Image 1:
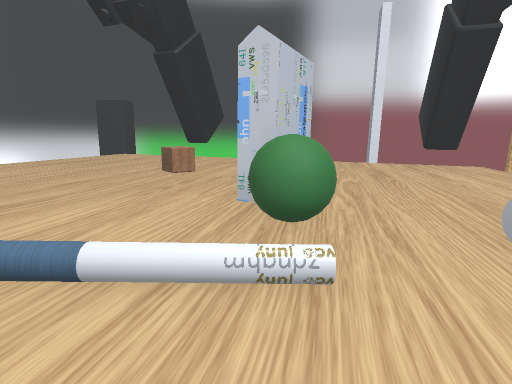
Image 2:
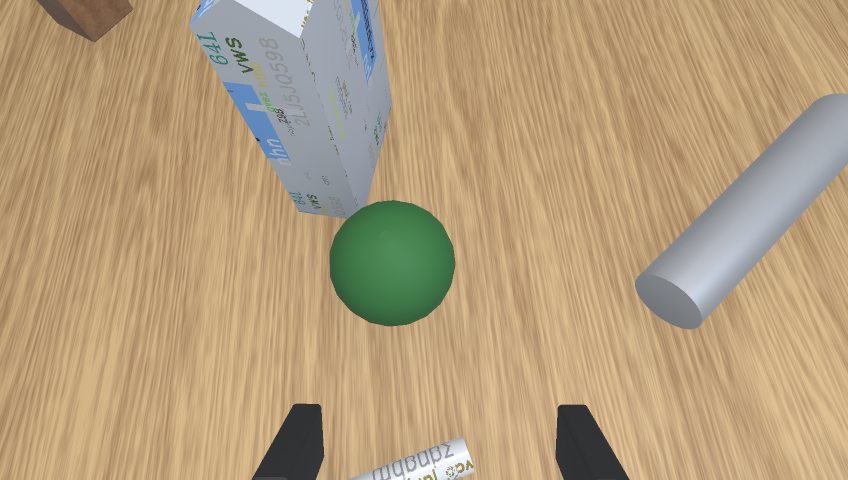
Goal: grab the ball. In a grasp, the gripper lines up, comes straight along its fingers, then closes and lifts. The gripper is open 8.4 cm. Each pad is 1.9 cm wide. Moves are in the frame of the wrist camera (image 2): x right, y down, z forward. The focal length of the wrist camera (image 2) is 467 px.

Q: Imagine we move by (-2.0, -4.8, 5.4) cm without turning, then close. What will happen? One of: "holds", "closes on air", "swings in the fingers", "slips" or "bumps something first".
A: holds
